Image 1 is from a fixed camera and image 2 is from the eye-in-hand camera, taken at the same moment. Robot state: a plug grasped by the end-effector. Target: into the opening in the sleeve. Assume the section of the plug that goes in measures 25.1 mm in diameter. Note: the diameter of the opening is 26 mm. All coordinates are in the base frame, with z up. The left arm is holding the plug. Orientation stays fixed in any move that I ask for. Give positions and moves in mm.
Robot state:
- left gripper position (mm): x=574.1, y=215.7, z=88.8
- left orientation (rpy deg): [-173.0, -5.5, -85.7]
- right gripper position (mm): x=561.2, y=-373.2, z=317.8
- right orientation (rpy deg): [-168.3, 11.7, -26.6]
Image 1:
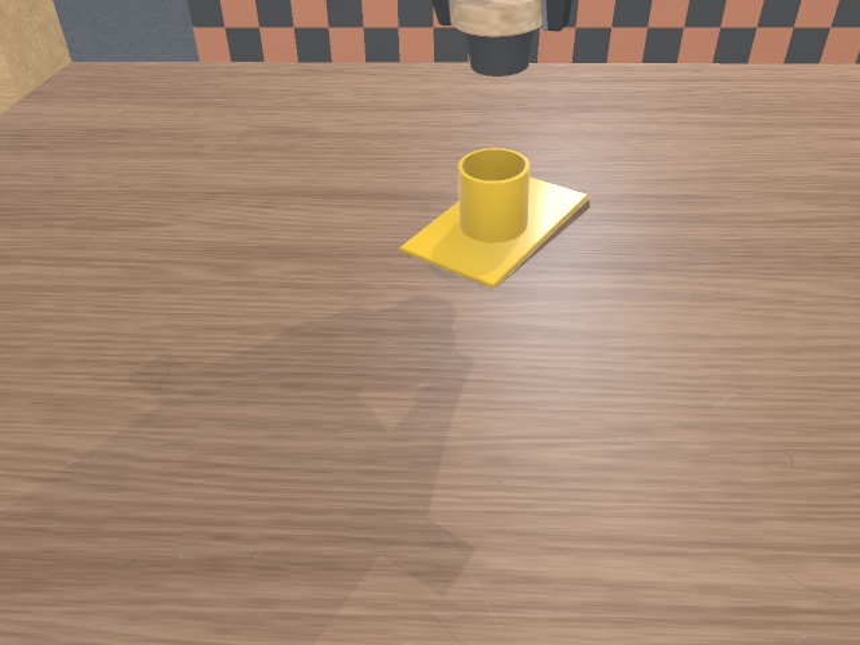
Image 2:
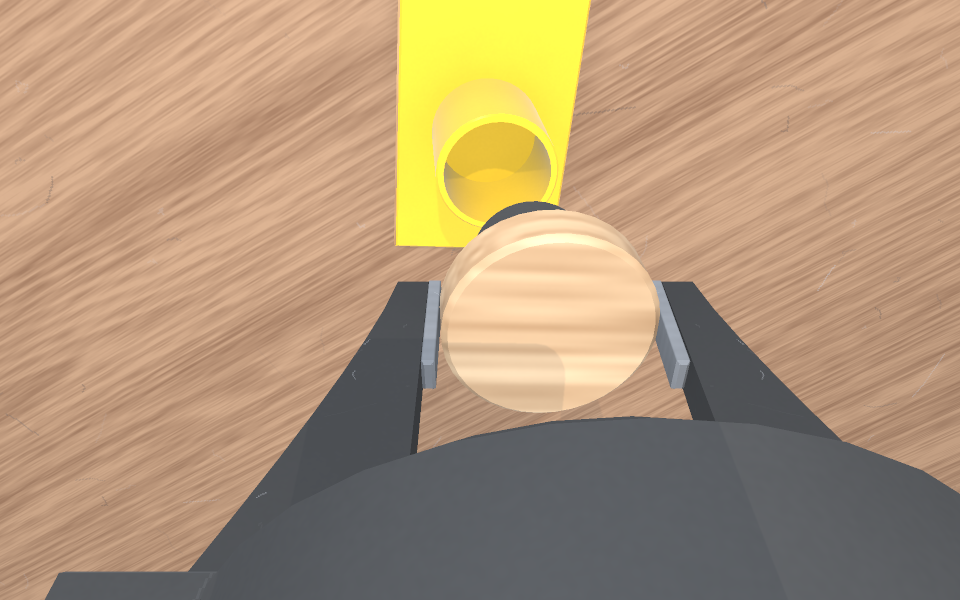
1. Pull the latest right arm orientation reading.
[-168.3, 11.7, -26.6]
